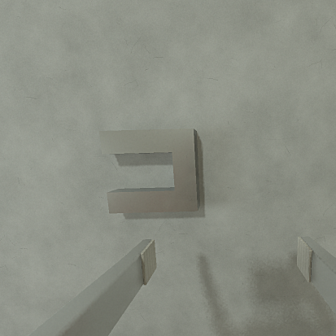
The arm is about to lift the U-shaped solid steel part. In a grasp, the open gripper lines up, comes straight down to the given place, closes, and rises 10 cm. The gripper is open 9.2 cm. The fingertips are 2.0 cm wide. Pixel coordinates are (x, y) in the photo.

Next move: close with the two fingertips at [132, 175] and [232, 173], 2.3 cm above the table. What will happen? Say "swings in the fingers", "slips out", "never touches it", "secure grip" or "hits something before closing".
never touches it
